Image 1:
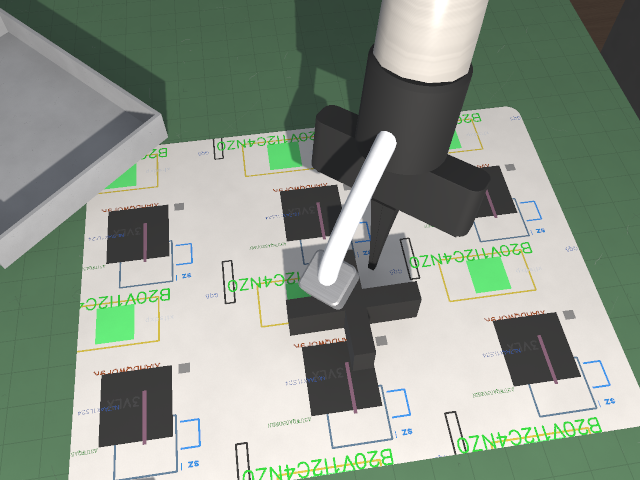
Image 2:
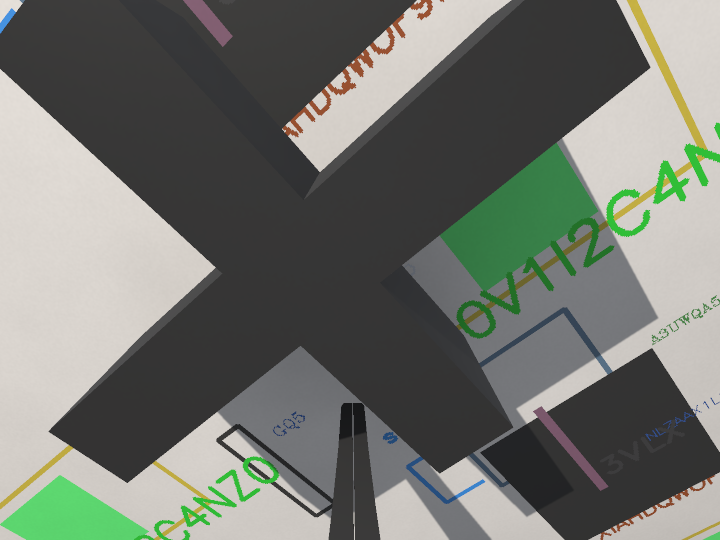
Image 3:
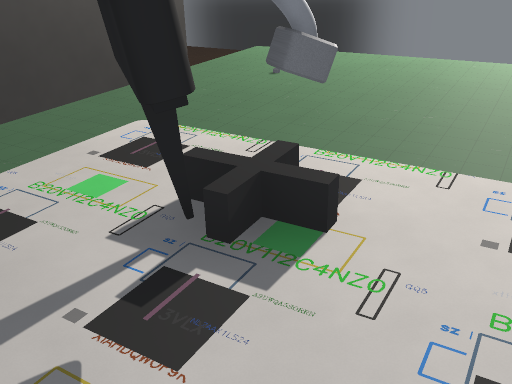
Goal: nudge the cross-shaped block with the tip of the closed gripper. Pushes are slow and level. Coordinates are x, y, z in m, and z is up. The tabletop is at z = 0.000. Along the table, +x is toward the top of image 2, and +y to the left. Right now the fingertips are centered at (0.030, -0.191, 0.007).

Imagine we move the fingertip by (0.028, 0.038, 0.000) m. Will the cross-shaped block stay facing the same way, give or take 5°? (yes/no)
no
